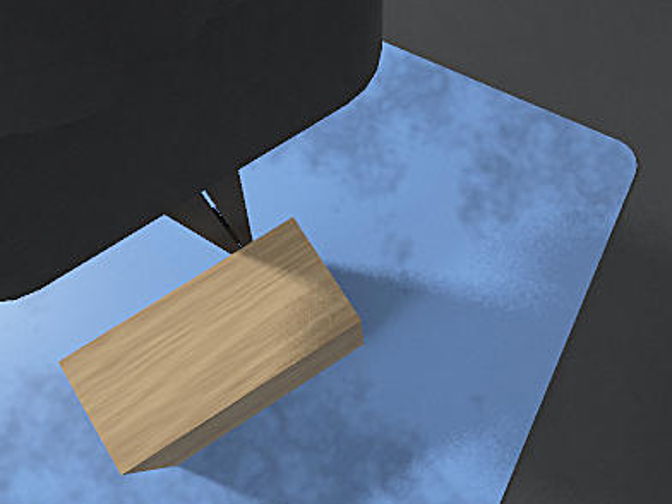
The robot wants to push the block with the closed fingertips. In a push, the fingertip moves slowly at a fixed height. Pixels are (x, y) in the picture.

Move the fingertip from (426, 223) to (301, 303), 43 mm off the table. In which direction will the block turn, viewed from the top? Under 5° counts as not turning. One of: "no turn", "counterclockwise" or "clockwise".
no turn
